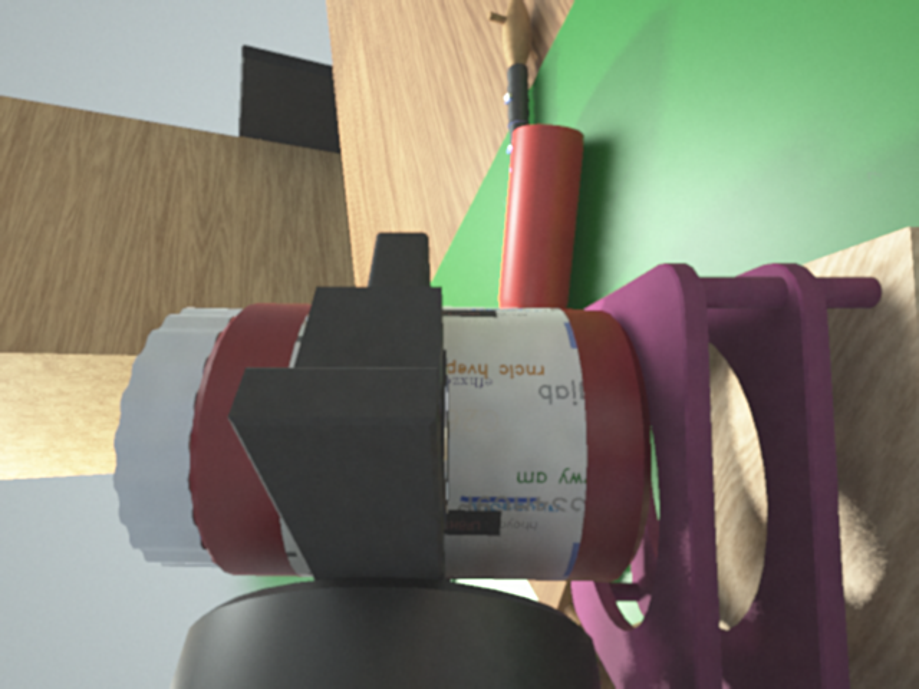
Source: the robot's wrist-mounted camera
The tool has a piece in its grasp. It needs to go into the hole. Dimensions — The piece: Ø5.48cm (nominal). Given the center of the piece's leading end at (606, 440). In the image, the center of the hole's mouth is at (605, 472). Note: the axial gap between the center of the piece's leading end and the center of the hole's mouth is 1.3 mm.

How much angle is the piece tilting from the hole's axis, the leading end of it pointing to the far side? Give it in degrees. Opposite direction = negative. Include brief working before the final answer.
If it were straight, the piece would be seen about 74° from end-on
It's seen about 74° from end-on
Its back end leans 74 - 74 = 0°
Answer: 0
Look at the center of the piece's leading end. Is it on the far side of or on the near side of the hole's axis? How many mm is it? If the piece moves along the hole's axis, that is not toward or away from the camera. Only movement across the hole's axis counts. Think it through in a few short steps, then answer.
Leading end at (606, 440), hole at (605, 472)
Gap along the axis ≈ 1.3 mm
Pushed straight in, it lands at (612, 440)
Its miss has a component of 9.0 px to the near side
Scale that way ≈ 1.3 px/mm
Offset = 9.0 / 1.3 = 6.9 mm
Answer: 6.9 mm to the near side
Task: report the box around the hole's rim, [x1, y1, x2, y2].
[574, 332, 658, 631]
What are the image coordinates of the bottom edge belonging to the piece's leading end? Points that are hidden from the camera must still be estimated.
(611, 567)
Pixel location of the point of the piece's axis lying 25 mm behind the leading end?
(488, 437)
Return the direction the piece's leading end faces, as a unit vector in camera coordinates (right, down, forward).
[1.00, 0.02, 0.01]
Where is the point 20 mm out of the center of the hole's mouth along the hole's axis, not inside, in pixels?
(515, 472)
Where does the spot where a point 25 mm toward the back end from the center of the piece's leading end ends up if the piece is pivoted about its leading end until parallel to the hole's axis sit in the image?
(488, 440)
